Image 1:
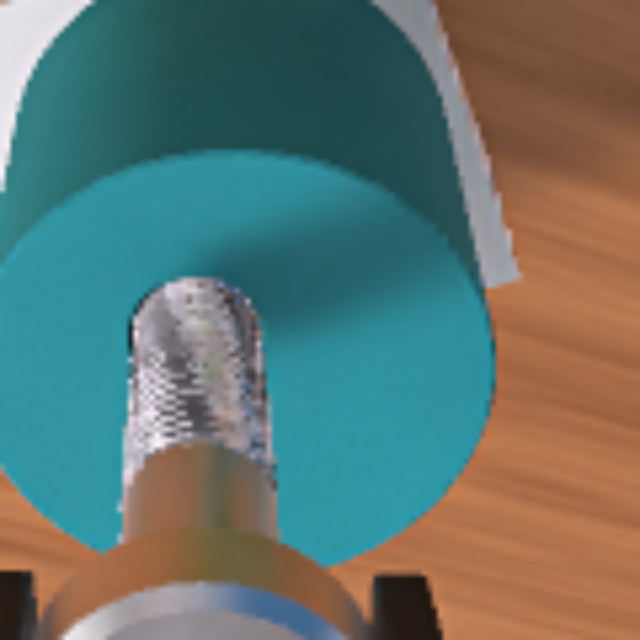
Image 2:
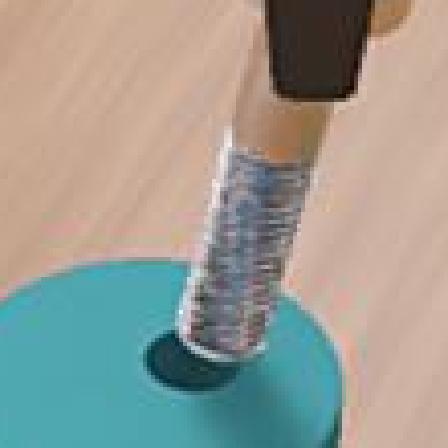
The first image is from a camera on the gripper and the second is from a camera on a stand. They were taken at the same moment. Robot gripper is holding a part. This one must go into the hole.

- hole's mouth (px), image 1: (196, 336)
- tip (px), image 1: (197, 333)
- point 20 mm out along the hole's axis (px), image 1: (194, 464)
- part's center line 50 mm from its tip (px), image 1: (201, 619)
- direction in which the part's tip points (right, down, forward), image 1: [-0.06, -0.36, 0.93]
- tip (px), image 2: (220, 333)
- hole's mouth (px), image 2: (193, 359)
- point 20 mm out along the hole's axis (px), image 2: (195, 243)
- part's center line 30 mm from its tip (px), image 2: (269, 159)
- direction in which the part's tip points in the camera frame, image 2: [-0.33, 0.72, 0.61]
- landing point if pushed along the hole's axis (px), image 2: (219, 360)
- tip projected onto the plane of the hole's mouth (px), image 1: (197, 305)

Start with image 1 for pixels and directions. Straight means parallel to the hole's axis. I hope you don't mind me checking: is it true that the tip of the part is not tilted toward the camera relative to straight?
Yes

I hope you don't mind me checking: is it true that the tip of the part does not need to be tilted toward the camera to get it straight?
No

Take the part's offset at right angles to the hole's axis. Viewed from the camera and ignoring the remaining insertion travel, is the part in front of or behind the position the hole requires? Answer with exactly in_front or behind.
in_front
